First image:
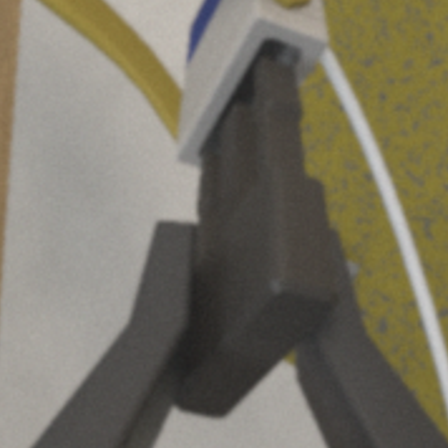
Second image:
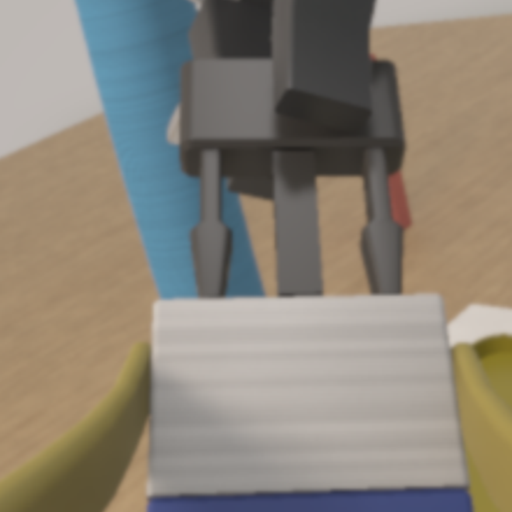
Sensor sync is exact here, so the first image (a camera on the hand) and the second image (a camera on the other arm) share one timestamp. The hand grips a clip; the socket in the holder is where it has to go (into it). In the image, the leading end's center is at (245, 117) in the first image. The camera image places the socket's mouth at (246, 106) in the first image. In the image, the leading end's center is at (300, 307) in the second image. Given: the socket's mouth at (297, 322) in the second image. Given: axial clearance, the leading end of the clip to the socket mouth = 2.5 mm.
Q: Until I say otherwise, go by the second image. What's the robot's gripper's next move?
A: It's lined up and straight, so slide it straight in.

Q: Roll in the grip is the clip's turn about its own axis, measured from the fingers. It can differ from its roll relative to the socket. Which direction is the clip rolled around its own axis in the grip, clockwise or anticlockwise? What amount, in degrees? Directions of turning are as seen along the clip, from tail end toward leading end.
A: clockwise, 21 degrees
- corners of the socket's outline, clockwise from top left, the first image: (265, 34), (306, 49), (230, 167), (194, 156)
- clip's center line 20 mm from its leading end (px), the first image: (245, 198)
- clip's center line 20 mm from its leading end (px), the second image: (295, 202)
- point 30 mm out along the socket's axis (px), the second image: (289, 166)
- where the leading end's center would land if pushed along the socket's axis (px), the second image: (301, 322)
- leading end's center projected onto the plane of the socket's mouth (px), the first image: (245, 108)

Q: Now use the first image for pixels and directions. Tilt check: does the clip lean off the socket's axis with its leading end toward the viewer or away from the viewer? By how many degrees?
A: 0 degrees
